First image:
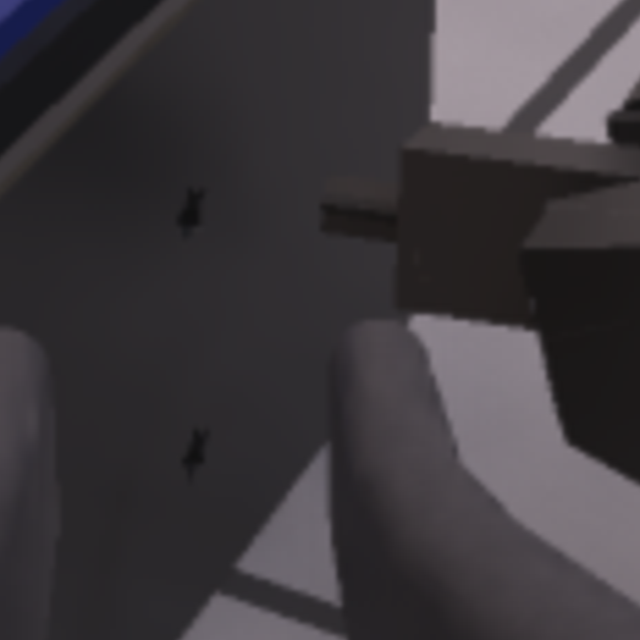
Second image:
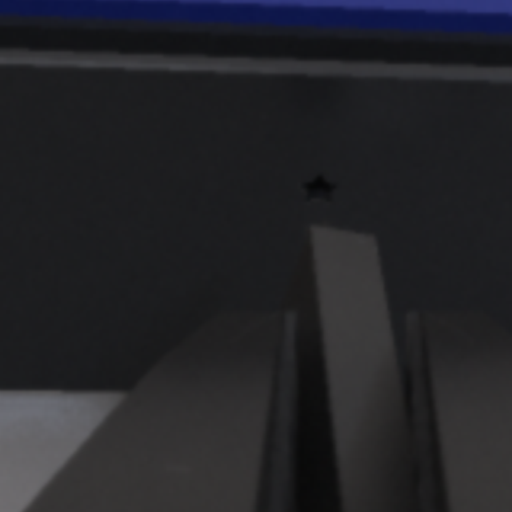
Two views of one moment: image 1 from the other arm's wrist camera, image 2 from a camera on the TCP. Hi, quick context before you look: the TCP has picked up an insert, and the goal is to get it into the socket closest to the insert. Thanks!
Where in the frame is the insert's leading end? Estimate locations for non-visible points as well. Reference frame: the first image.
(327, 203)
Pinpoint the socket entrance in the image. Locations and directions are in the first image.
(191, 213)
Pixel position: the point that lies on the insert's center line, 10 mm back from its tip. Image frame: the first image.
(462, 222)
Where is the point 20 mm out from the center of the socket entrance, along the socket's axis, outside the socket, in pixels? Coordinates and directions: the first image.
(445, 276)
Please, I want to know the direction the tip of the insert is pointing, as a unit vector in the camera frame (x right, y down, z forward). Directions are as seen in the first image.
[-0.92, -0.14, 0.37]
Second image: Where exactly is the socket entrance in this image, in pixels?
(318, 190)
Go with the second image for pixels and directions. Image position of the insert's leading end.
(321, 233)
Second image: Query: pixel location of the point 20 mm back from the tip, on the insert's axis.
(338, 369)
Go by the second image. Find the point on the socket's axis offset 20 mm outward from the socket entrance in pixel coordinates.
(320, 319)
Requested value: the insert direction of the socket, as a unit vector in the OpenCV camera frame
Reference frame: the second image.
[-0.03, -0.70, 0.72]
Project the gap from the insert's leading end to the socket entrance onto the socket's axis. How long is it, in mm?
10.9 mm
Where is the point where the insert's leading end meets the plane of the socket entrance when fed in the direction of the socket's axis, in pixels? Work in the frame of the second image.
(320, 166)
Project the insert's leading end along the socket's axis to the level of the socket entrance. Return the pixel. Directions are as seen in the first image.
(190, 170)
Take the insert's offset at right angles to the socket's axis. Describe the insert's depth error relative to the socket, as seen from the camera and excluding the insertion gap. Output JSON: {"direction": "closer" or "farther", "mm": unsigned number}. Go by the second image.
{"direction": "closer", "mm": 3.7}
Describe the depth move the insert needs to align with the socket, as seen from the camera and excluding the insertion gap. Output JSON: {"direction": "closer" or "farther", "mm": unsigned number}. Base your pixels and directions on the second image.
{"direction": "farther", "mm": 3.7}
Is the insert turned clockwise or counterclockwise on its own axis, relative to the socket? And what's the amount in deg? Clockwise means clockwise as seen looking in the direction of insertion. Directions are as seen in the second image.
Hard to tell from this view: probably between 18 degrees clockwise and 10 degrees counterclockwise. A closer look or another angle would help.
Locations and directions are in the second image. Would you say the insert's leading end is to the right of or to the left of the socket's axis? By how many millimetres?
0.2 mm right
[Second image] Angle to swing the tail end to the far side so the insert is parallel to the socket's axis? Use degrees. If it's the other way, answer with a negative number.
4
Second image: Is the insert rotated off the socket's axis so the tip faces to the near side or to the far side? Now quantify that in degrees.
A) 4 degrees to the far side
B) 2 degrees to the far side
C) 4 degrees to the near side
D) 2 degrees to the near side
A
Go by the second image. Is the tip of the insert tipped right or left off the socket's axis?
left
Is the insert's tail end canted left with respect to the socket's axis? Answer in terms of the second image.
no
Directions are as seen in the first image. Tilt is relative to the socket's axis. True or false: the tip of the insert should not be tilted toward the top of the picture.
False
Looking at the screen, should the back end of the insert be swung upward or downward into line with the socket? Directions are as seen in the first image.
downward
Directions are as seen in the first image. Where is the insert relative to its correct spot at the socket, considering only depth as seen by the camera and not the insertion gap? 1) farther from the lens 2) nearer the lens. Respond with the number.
2
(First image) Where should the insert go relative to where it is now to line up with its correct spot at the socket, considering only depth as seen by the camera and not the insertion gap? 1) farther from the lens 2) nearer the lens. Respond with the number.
1
